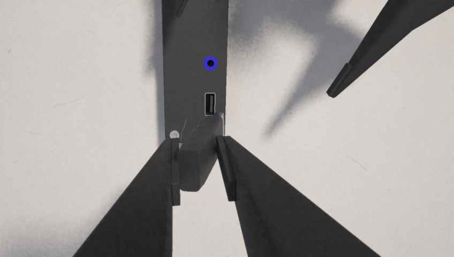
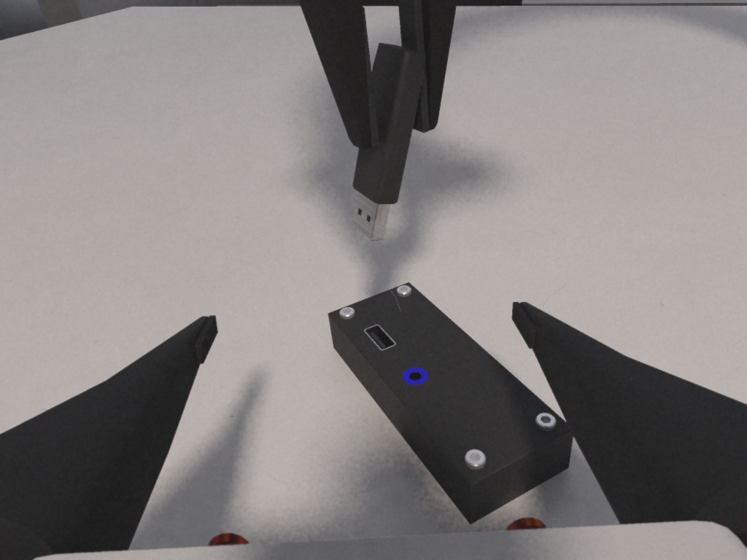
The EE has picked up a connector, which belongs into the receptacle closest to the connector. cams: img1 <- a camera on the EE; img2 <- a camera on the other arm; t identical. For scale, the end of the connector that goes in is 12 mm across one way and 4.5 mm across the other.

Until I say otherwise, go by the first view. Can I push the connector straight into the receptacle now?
No. Tilt the connector's tail end 17.2° right, pivoting on its tip. Roll it 2.5° clockwise, as seen from its tail end. Shift the connector 0.6 mm left. Then guide it straight in.
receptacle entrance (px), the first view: [210, 104]
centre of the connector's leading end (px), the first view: [219, 125]
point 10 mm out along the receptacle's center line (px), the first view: [211, 108]
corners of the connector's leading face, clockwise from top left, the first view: [214, 112], [223, 112], [224, 137], [214, 137]
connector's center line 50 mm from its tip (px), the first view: [191, 167]
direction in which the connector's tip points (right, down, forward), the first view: [0.17, -0.29, 0.94]
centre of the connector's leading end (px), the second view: [367, 232]
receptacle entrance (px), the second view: [379, 337]
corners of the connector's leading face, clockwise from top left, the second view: [351, 225], [363, 224], [383, 240], [371, 240]
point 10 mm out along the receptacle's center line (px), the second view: [377, 314]
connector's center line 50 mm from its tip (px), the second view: [399, 60]
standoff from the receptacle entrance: 41.8 mm
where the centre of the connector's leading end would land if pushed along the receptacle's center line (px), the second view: [378, 338]
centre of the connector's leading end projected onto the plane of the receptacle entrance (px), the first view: [211, 103]

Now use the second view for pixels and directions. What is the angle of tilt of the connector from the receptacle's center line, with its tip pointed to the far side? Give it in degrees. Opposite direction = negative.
-7.2

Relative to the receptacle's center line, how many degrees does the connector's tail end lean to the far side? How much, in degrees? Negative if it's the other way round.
7.2
